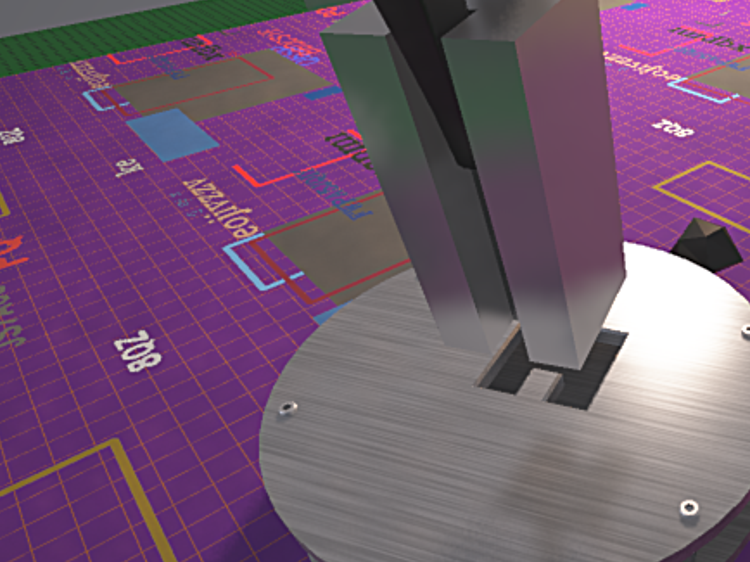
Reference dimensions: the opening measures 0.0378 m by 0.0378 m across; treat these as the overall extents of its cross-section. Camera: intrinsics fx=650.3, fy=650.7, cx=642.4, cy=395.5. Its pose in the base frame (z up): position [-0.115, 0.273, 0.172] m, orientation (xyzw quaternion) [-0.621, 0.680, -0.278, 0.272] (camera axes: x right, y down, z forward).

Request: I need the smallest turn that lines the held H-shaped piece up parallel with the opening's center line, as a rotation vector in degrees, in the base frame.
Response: [3, 3, 0]

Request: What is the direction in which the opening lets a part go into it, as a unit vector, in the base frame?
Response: [0.00, 0.00, -1.00]

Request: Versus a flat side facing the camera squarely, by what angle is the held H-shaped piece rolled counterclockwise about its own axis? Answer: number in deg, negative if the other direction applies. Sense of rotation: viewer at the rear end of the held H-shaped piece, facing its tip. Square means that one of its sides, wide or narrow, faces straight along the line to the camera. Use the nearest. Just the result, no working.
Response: -32

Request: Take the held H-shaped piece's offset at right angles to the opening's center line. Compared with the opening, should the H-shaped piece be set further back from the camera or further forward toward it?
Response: Further back

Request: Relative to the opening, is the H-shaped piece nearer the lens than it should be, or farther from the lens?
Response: Nearer

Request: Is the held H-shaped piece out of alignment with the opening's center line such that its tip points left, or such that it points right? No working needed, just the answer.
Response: Right

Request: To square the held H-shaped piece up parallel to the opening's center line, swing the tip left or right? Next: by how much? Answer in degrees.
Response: Left, 3°

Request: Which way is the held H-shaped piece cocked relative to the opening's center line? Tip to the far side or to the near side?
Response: Far side

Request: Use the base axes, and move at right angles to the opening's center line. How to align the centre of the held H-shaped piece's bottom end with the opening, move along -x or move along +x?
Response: +x

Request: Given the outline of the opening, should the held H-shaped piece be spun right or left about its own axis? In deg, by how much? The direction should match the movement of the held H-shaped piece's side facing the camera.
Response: Left, 1°
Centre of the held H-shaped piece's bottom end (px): [540, 309]
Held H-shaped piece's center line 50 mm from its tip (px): [496, 128]
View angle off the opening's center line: 50°
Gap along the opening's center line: 36.2 mm
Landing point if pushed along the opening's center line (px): [555, 405]
